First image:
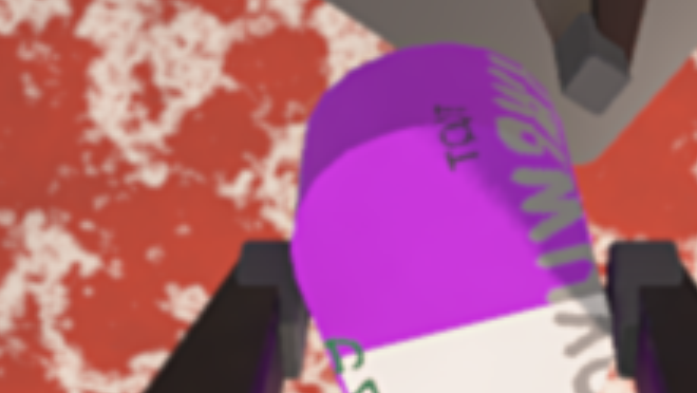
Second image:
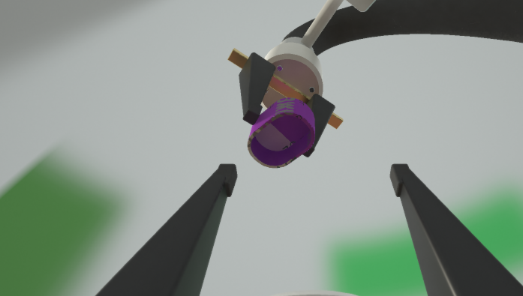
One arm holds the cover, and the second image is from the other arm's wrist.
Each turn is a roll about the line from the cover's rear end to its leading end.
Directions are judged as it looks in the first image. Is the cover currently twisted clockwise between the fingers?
no
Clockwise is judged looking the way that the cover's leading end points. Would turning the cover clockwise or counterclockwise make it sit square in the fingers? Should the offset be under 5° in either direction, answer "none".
clockwise
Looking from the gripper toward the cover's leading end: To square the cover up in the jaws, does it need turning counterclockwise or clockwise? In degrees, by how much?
15° clockwise
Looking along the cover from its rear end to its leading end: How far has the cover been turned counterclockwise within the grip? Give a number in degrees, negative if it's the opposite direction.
15
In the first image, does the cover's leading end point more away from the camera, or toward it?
away
